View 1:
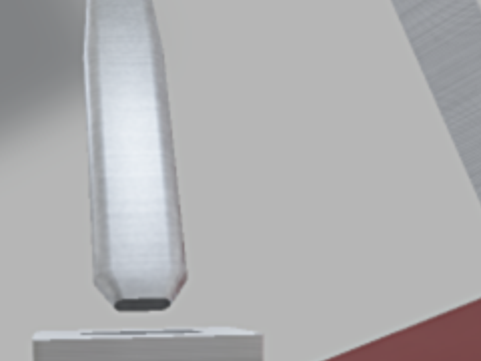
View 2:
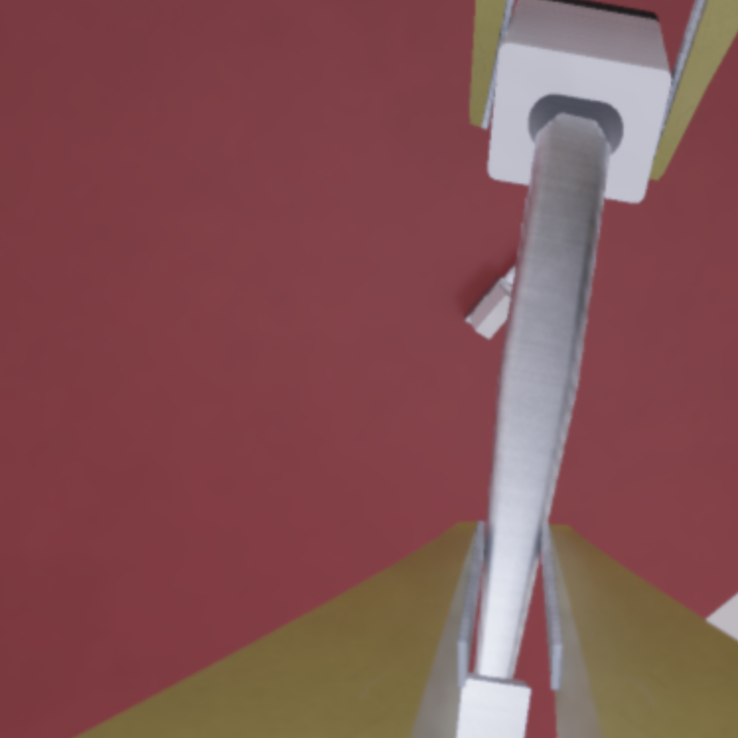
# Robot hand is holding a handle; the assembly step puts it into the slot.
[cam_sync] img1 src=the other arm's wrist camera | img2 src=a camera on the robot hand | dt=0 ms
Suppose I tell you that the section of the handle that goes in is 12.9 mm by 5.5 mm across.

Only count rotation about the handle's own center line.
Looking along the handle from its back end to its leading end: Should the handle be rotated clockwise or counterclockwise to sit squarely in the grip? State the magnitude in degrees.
counterclockwise, 6 deg

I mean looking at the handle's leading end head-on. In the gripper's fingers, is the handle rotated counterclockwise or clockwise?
counterclockwise

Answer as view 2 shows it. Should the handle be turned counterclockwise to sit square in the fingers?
yes

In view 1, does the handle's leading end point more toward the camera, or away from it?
toward
